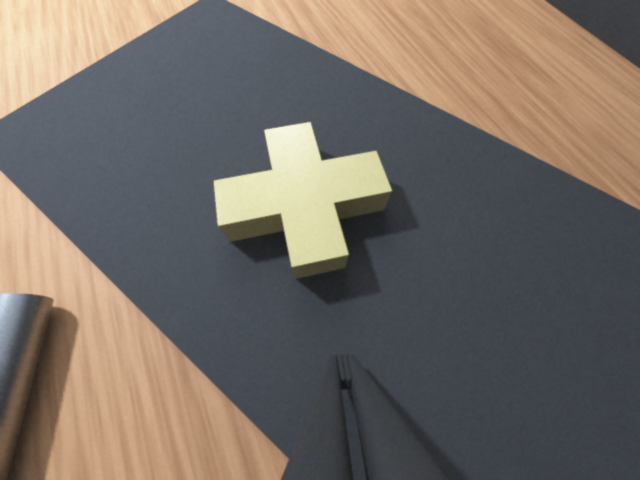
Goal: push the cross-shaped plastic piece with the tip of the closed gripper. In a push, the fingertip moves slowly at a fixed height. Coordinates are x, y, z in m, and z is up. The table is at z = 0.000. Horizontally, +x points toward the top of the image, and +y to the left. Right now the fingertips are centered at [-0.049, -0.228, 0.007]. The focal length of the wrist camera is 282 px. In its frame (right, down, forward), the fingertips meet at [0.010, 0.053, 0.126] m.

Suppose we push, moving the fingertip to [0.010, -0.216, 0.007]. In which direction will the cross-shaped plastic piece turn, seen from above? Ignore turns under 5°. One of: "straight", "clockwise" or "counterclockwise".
straight

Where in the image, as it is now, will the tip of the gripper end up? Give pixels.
[315, 238]

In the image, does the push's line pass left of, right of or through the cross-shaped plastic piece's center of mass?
Through it
